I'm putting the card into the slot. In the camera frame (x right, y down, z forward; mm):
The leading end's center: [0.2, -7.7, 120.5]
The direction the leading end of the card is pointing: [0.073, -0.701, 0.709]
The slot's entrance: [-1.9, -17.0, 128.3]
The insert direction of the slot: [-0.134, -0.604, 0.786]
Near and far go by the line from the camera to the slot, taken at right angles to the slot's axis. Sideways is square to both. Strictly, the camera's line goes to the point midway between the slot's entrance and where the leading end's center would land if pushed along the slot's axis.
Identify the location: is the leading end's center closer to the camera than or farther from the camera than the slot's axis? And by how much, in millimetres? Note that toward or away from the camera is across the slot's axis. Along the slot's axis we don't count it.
farther, 3 mm

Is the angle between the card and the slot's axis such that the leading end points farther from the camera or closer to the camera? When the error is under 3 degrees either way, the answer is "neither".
closer

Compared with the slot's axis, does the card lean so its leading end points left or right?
right
